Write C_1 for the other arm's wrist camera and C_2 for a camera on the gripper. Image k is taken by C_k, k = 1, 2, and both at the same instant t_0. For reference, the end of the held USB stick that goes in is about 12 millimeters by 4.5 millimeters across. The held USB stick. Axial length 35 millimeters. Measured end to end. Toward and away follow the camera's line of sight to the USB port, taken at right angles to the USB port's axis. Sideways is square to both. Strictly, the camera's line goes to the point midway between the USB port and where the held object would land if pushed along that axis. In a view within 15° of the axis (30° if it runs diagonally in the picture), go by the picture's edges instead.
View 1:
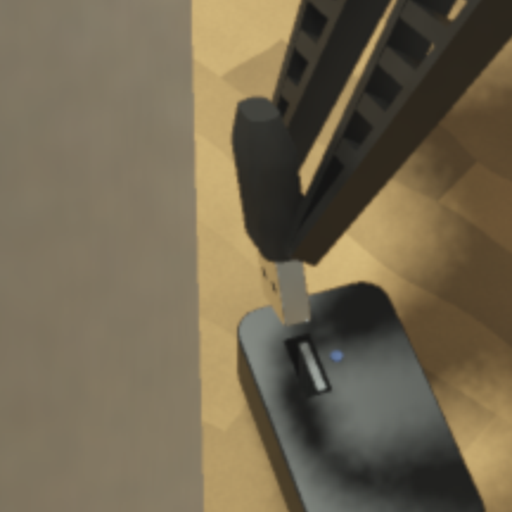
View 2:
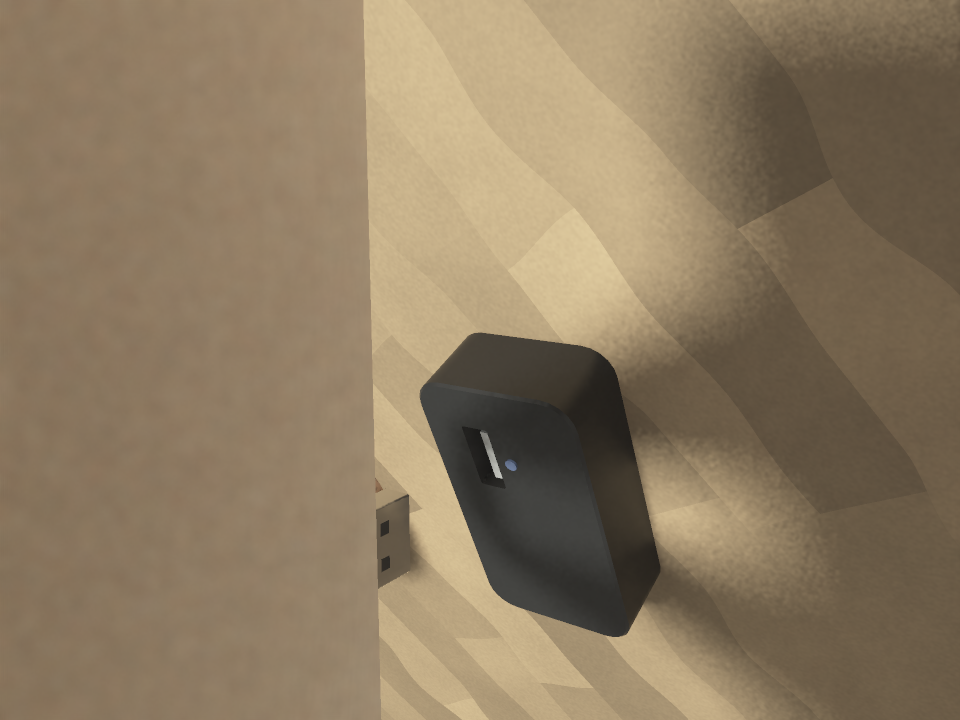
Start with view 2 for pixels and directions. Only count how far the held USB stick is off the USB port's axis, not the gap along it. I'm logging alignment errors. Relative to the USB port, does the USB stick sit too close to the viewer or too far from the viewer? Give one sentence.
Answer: It sits too far from the viewer.
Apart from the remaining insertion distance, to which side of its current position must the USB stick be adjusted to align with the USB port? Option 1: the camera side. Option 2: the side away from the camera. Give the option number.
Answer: 1
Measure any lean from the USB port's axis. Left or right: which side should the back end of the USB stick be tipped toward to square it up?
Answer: Right
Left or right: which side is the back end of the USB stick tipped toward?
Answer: Left
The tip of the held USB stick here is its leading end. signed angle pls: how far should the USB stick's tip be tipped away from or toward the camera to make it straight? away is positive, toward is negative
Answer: -20.8°
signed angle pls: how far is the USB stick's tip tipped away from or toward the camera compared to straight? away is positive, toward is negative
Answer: +20.8°
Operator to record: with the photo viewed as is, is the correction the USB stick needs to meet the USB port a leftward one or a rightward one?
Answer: Rightward
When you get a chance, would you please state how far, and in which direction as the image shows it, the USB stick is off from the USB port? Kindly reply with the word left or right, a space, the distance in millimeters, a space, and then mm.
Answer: left 3 mm
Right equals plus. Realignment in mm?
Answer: 3 mm
